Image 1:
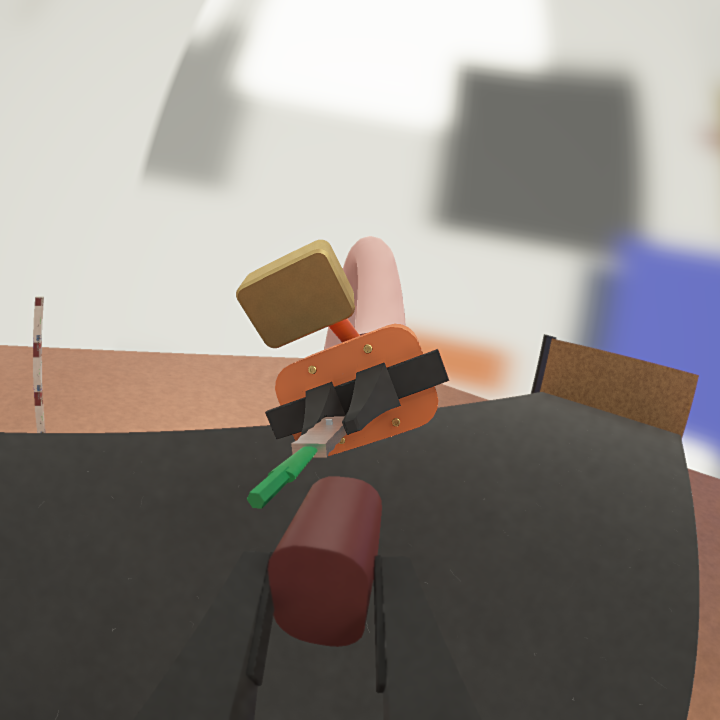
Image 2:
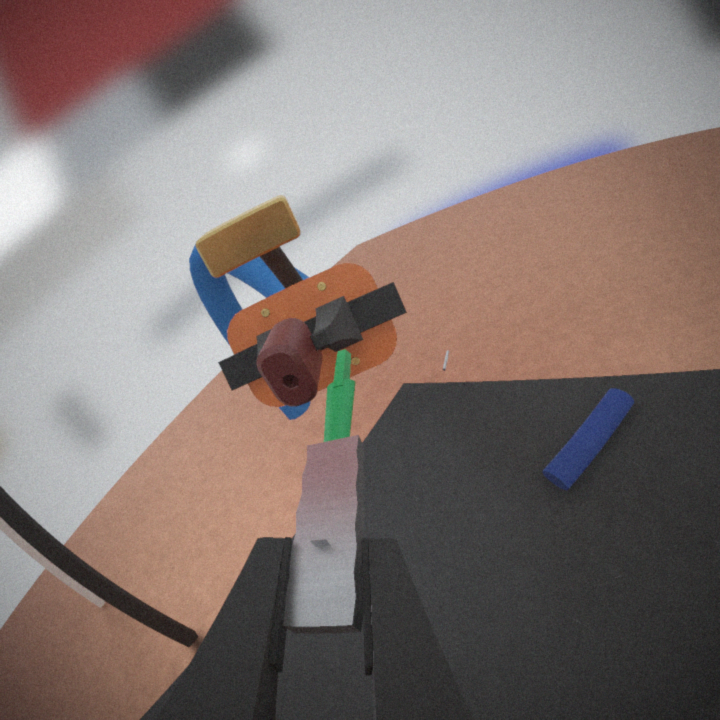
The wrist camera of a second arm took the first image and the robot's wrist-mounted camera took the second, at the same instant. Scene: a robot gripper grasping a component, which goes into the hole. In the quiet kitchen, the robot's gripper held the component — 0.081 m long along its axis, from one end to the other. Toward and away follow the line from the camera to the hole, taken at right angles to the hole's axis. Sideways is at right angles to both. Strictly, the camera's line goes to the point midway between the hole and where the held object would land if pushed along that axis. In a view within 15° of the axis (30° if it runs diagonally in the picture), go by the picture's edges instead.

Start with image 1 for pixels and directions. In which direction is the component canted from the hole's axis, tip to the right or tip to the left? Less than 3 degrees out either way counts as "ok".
Left
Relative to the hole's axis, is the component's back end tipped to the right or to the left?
Right
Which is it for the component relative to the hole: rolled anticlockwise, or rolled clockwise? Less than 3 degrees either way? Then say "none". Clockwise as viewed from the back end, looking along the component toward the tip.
Clockwise
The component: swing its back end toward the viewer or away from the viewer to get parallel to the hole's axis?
Toward
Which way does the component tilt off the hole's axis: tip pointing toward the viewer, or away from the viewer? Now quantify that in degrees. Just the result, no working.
Toward, 1.7 degrees
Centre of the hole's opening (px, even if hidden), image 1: (340, 524)
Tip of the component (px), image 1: (255, 500)
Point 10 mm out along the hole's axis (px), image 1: (348, 502)
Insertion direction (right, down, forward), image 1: [-0.15, 0.12, -0.98]
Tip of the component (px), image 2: (343, 355)
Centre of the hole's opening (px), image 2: (290, 381)
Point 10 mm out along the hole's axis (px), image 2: (285, 398)
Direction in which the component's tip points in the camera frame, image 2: [0.02, -0.51, 0.86]
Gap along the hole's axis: 1.5 mm
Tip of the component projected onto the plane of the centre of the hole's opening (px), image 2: (343, 353)
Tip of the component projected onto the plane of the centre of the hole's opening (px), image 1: (253, 503)
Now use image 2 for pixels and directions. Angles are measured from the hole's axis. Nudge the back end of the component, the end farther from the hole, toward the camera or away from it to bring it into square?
Toward the camera
